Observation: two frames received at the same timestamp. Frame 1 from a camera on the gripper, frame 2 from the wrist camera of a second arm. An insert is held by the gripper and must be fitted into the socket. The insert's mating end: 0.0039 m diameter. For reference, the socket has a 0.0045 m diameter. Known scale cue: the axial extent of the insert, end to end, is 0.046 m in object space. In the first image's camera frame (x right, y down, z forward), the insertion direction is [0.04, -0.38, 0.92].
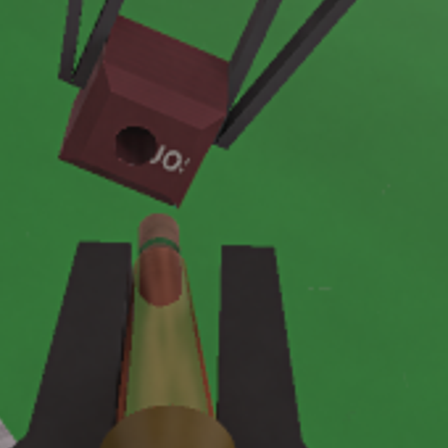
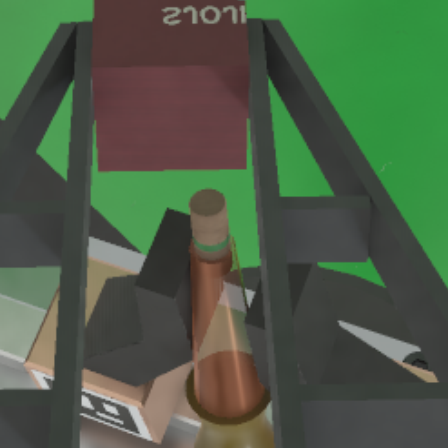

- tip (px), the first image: (158, 229)
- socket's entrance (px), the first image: (135, 146)
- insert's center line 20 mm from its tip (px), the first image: (163, 354)
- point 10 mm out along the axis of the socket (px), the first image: (127, 191)
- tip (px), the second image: (207, 202)
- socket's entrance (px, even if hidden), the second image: (167, 132)
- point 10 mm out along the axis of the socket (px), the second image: (168, 198)
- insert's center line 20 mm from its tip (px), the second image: (221, 318)
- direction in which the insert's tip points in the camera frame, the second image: [-0.10, -0.73, -0.68]
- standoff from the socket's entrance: 12.3 mm
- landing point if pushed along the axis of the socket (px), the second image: (207, 122)
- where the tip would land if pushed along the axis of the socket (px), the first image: (165, 170)
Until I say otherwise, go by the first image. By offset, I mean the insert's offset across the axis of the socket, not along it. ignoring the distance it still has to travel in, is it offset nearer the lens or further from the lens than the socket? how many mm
further from the lens, 2.4 mm
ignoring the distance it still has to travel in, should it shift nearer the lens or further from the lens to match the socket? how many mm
nearer the lens, 2.4 mm
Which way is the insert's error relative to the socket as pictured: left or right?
Right
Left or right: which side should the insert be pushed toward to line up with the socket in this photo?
left
